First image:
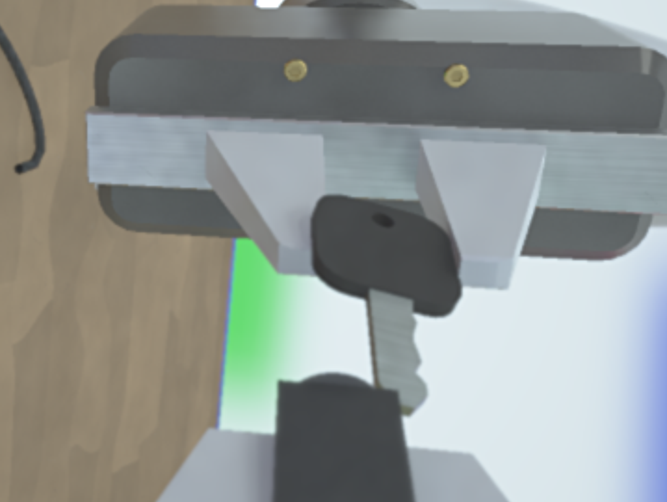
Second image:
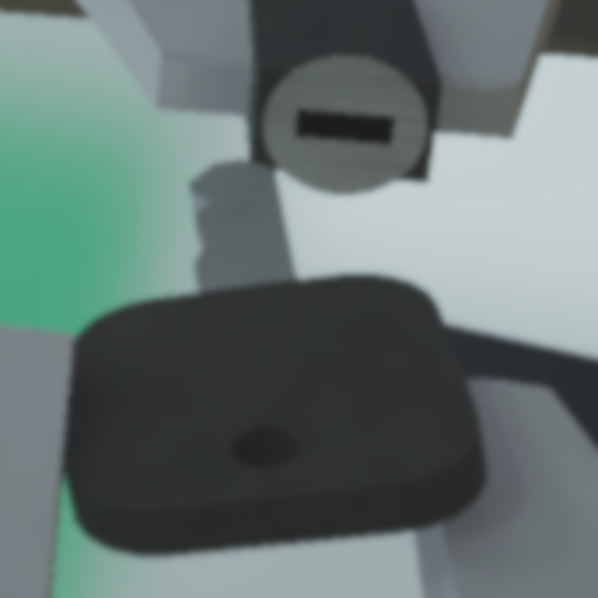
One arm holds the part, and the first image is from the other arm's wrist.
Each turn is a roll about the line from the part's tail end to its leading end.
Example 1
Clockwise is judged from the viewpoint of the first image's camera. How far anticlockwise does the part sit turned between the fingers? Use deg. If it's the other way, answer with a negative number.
-14.7

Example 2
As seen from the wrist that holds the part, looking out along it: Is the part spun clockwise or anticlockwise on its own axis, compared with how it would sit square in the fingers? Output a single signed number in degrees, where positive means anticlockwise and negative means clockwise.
+14.7
